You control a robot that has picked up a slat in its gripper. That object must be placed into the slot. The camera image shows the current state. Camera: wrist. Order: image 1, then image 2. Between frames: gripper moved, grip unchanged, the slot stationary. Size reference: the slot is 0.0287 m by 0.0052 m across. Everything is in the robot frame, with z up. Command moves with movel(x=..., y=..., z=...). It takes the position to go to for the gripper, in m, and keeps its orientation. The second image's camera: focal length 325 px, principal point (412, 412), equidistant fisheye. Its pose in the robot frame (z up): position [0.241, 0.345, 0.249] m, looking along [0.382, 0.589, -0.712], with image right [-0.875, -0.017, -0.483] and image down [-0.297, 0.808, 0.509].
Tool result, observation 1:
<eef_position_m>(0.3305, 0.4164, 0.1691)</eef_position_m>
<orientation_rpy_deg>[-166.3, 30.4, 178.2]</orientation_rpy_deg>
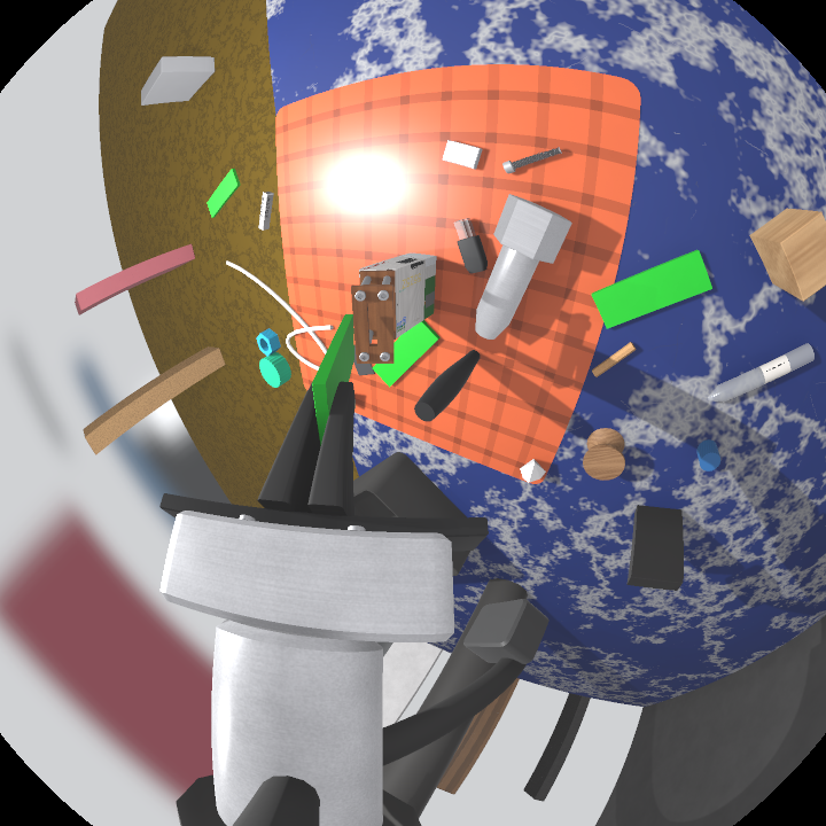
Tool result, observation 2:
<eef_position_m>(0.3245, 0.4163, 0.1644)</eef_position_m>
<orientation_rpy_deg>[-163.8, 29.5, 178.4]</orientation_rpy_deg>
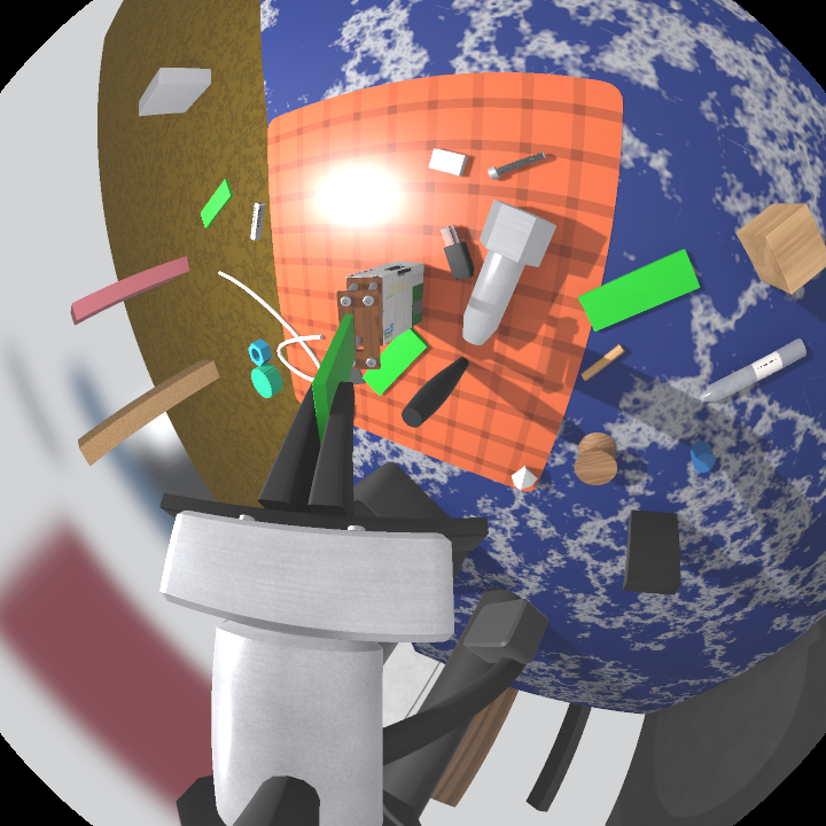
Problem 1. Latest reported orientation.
[-163.8, 29.5, 178.4]
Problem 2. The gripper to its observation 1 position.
movel(x=0.3305, y=0.4164, z=0.1691)
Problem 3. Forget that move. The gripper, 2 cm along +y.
movel(x=0.3245, y=0.4363, z=0.1644)
